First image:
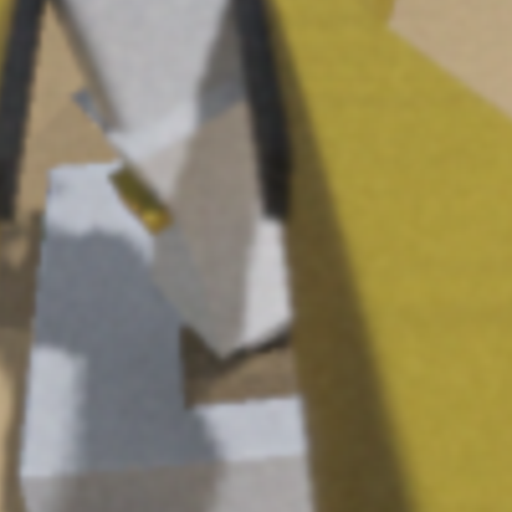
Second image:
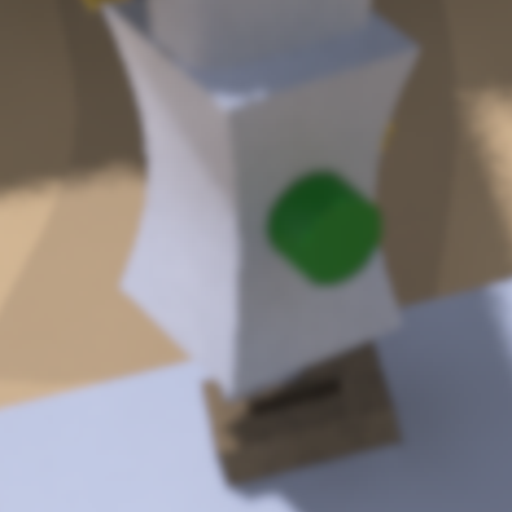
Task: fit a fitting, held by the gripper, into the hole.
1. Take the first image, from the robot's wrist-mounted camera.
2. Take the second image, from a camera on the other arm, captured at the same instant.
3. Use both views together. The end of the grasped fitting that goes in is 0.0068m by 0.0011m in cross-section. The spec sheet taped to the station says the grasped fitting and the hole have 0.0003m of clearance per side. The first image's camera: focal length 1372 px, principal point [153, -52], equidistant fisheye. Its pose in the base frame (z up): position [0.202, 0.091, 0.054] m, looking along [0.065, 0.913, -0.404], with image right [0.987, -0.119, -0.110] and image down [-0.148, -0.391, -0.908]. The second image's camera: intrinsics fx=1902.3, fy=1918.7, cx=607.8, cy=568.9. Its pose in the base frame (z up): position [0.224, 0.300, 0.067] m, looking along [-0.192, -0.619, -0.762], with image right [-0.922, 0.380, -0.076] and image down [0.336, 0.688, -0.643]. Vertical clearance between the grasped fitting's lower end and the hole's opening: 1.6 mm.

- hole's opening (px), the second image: [296, 394]
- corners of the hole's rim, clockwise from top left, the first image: [213, 343], [287, 335], [289, 347], [214, 355]
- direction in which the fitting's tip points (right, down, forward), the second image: [-0.12, 0.71, 0.69]
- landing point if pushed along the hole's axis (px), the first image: [274, 344]
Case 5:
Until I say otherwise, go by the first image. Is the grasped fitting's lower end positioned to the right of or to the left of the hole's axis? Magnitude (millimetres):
2.3 mm right
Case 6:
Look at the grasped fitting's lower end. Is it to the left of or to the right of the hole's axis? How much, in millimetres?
2.3 mm right
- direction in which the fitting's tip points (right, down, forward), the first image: [0.32, 0.85, 0.42]
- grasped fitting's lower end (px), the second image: [262, 384]
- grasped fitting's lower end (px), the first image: [273, 332]
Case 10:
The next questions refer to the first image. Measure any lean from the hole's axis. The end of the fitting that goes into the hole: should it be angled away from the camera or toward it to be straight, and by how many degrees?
Toward the camera, 2°
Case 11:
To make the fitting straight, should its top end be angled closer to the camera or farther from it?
It should be angled farther from the camera.
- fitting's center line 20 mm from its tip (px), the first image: [211, 174]
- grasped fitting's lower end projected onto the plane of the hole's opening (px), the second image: [266, 399]
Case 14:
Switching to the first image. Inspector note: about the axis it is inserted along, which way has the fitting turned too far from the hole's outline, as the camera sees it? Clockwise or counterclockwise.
counterclockwise
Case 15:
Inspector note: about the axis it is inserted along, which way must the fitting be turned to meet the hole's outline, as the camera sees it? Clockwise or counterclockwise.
clockwise
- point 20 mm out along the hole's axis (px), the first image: [235, 176]
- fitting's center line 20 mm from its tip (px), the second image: [261, 155]
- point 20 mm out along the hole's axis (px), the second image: [237, 183]
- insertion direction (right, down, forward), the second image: [0.08, 0.64, 0.76]
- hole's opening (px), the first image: [251, 345]
